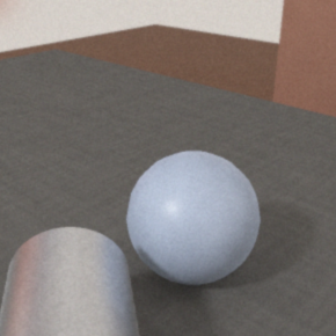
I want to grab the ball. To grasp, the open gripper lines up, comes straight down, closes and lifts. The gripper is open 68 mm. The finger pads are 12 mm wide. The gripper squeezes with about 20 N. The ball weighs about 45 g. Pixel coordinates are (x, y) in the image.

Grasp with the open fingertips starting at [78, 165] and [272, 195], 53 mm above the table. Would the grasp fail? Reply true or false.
true
